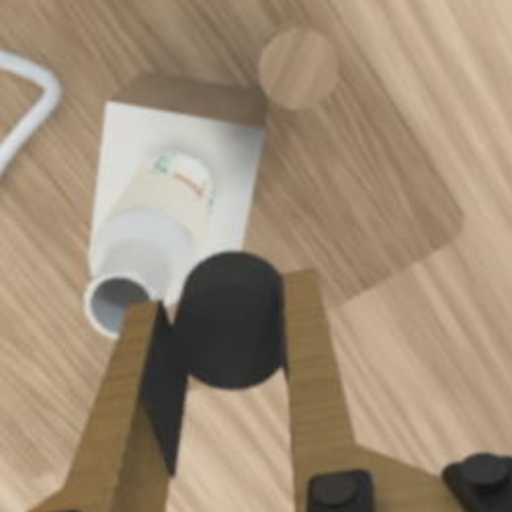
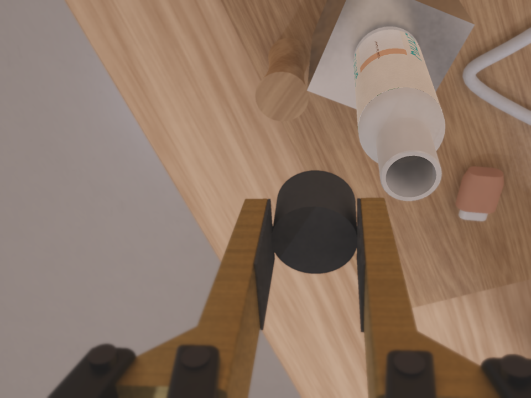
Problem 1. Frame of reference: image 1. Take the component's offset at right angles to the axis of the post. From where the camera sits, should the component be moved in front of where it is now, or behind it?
behind
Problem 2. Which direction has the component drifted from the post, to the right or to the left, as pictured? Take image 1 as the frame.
It has drifted to the right.
